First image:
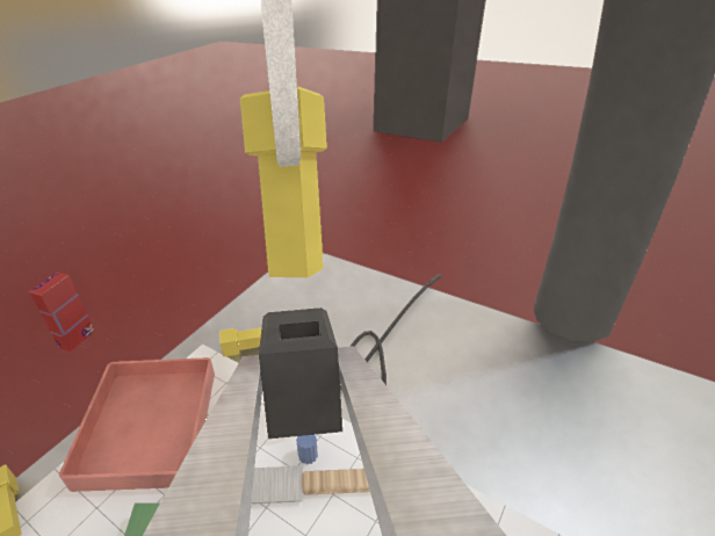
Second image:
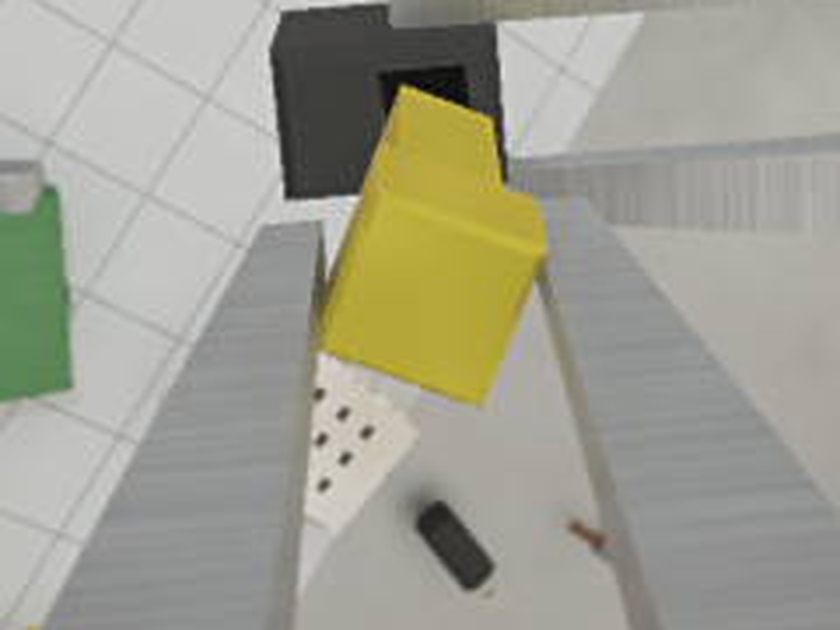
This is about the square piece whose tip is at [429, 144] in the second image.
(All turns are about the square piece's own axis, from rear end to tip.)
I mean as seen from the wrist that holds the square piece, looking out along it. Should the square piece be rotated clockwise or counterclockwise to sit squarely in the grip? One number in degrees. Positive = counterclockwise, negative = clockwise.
+26
